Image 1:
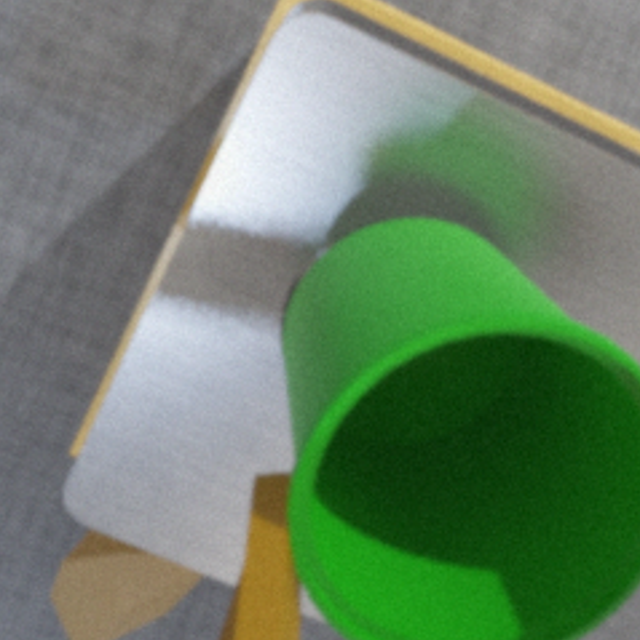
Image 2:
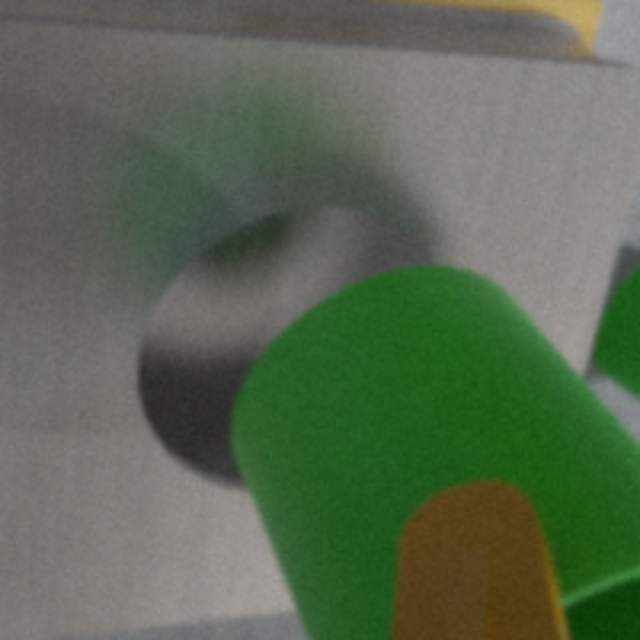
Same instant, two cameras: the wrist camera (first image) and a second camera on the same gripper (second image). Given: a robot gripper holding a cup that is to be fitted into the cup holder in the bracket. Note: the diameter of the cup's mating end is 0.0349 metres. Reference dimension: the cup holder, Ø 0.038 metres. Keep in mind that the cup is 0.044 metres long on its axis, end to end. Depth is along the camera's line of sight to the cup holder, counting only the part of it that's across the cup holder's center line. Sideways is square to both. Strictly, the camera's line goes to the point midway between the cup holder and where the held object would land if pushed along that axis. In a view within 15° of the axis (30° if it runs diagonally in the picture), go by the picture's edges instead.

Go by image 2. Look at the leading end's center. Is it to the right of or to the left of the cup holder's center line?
Right

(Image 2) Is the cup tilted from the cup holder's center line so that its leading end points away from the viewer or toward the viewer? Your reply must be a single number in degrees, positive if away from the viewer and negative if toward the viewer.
-10
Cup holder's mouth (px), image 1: (404, 337)
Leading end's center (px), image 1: (407, 336)
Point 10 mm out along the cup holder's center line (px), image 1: (405, 365)
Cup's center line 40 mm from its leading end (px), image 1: (481, 484)
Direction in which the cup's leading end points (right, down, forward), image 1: [-0.20, -0.32, 0.93]
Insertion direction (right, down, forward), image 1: [-0.01, -0.33, 0.94]
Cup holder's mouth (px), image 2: (302, 358)
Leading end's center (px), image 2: (385, 395)
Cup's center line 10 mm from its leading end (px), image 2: (423, 458)
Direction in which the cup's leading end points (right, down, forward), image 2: [-0.42, -0.65, 0.63]
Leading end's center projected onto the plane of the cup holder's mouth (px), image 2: (347, 339)
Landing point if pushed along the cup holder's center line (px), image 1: (405, 303)
